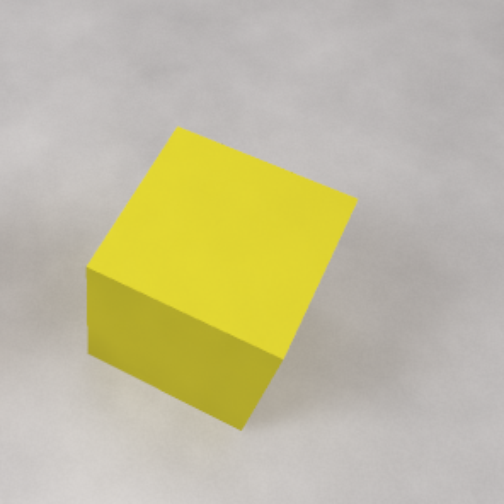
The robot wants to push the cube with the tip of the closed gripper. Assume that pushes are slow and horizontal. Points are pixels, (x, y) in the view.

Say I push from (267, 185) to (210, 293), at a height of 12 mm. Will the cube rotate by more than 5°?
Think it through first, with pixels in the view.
In the view, it goes mostly down.
The center of mass is at (210, 283). Projected to the push's height, it's at (203, 307).
The push's line passes through the center of mass.
Pushing down, through the center of mass, slides it with almost no turn.
Answer: No
